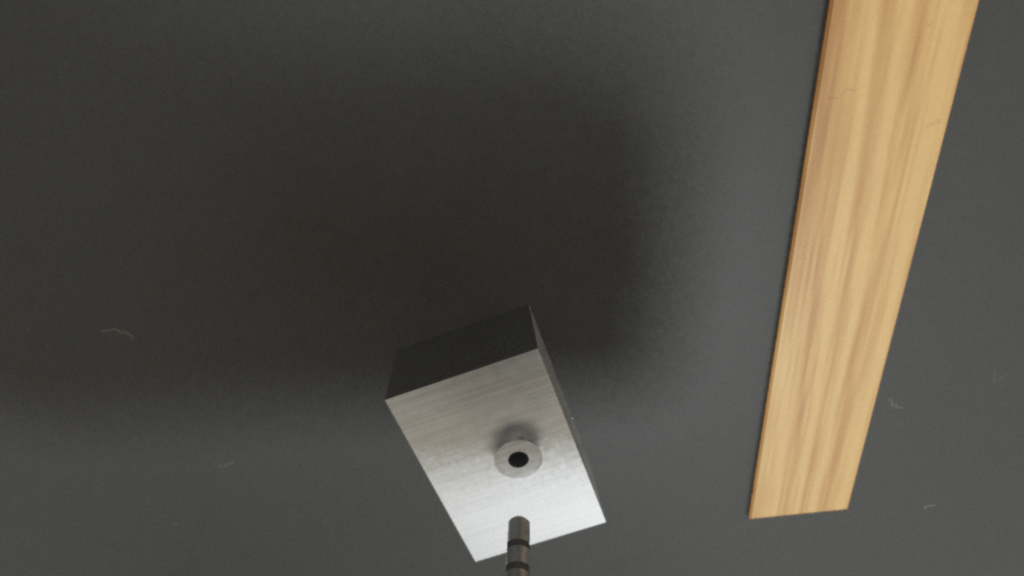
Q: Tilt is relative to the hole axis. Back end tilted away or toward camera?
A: away

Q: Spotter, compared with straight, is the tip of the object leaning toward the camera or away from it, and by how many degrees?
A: Toward the camera, 10°

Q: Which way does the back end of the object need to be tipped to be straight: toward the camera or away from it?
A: The back end needs to be tipped toward the camera.

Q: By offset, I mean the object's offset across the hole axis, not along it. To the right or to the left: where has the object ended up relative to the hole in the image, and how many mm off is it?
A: To the left, 1 mm

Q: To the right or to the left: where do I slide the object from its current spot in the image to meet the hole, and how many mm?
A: To the right, 1 mm

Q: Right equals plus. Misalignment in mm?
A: -1 mm

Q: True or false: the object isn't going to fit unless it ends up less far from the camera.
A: True

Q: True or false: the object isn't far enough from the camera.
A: False

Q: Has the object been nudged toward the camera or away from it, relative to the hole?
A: Away from it

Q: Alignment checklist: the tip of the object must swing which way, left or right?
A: left

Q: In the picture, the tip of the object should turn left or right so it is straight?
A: left

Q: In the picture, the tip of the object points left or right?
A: right
